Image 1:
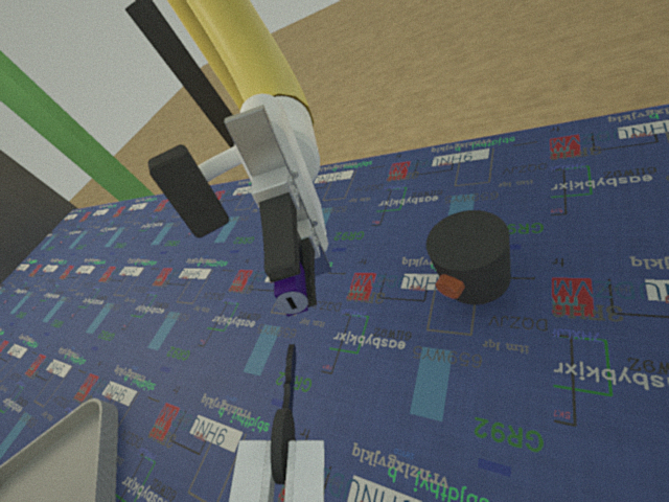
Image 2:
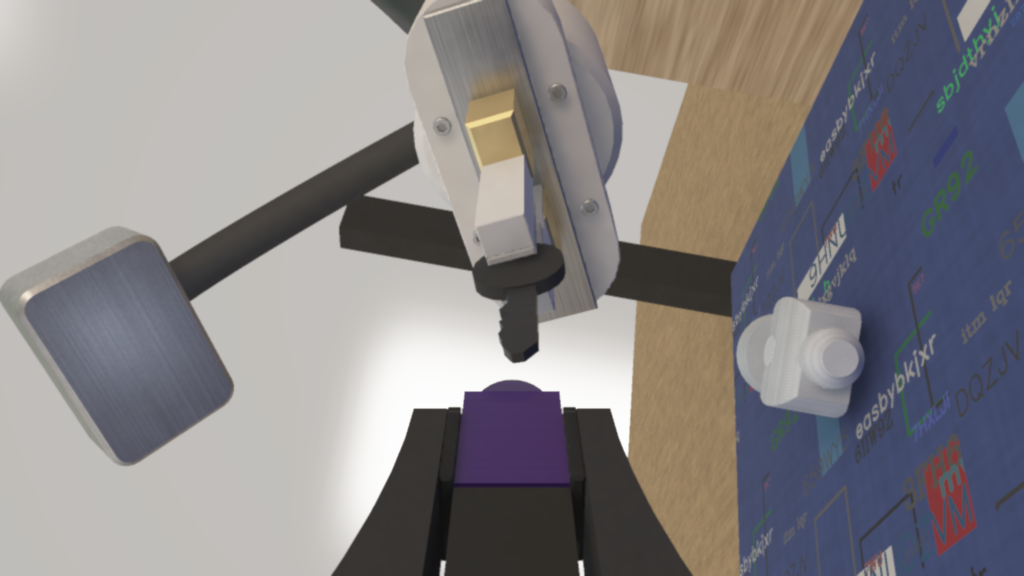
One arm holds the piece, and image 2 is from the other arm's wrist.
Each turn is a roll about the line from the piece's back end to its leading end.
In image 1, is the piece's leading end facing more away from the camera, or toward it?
Away

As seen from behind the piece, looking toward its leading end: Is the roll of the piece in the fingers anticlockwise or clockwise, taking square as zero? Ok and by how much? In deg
7.0° anticlockwise

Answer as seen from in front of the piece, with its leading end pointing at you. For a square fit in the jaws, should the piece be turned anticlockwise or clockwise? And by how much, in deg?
7.0° anticlockwise

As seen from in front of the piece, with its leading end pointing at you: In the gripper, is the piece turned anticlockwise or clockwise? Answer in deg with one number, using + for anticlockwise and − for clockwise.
-7.0
